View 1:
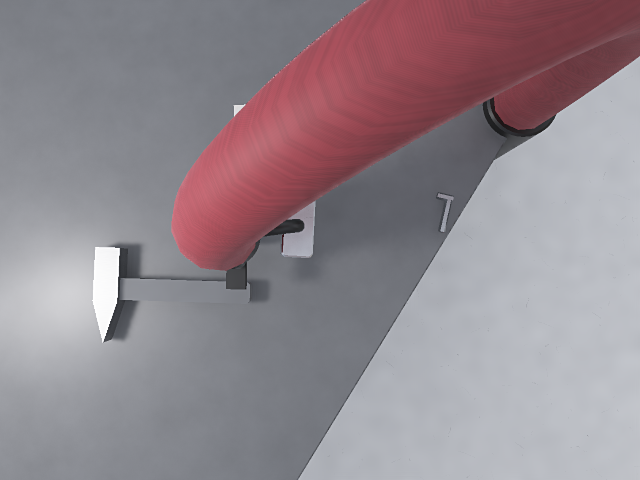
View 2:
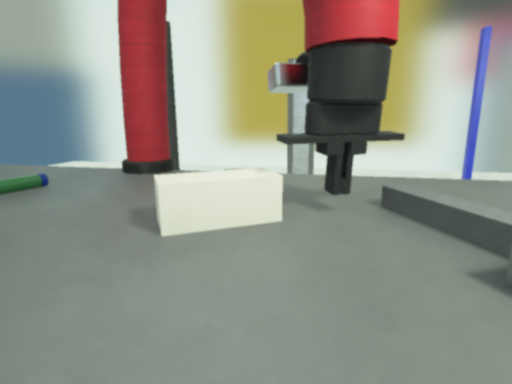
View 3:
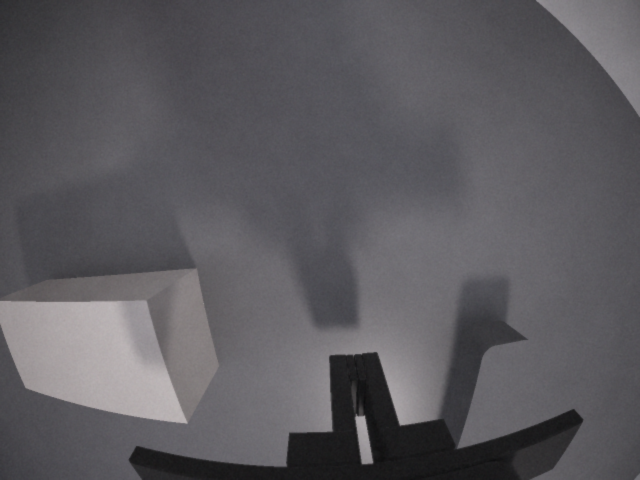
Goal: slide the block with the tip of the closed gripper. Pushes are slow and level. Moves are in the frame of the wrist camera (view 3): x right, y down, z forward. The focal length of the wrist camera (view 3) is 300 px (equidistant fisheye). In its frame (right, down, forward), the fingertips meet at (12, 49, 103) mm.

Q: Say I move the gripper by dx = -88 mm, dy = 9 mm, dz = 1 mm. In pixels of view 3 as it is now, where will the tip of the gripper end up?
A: (143, 376)

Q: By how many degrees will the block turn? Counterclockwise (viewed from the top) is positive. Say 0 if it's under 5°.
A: -11

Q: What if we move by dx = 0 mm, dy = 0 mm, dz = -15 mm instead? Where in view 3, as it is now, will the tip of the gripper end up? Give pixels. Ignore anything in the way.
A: (358, 392)

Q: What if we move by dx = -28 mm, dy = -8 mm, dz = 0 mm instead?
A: (277, 353)
